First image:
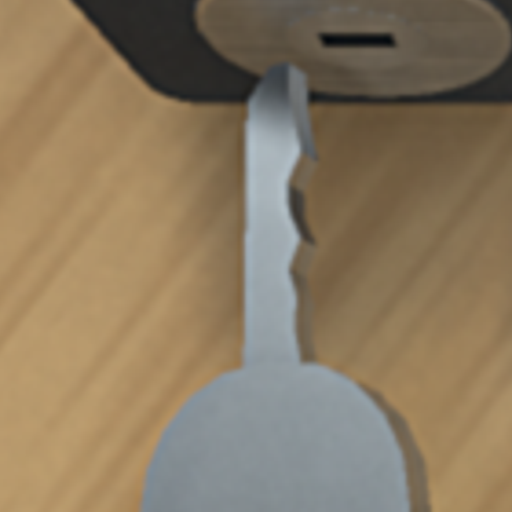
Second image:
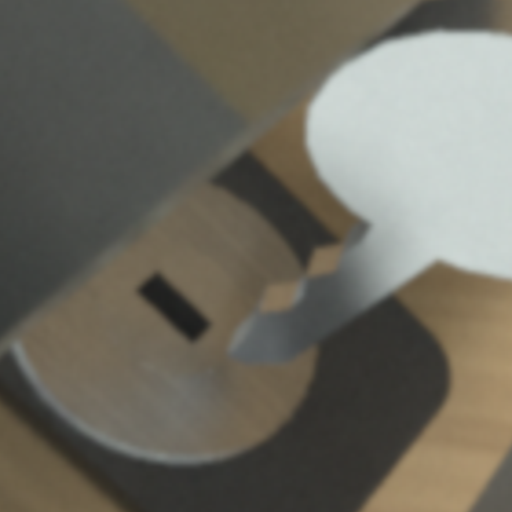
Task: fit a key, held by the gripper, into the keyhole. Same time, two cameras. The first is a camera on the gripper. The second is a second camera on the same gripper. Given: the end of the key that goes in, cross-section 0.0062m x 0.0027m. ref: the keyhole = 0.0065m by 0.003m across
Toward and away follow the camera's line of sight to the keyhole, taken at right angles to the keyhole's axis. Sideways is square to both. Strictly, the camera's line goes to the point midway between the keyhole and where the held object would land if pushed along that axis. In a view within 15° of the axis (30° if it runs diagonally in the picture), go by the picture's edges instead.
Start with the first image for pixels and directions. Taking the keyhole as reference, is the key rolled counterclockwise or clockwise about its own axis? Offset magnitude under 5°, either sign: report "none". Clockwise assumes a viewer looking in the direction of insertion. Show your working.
Across its leading end, its midline runs from (278,71) to (296,68)
Matched to the keyhole, that would run from (276,70) to (298,70)
So it's rolled about 22° counterclockwise
=> counterclockwise
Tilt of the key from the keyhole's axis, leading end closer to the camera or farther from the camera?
farther
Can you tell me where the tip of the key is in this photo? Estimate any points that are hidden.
(287,70)
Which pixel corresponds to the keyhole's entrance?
(357,40)
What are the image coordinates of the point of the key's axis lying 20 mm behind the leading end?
(284,296)
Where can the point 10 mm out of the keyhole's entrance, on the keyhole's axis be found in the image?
(357,154)
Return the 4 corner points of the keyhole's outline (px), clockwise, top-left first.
(316,32), (392,33), (397,47), (323,47)
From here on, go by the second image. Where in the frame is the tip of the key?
(241,346)
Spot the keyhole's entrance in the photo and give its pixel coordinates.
(174,307)
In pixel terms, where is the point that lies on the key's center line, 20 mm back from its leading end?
(367,254)
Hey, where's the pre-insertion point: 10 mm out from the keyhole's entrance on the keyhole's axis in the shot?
(235,258)
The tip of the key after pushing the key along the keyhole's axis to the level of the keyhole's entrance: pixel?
(225,359)
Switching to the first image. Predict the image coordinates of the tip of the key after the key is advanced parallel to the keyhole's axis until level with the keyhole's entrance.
(287,38)
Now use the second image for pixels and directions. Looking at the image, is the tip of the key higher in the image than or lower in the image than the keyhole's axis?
lower
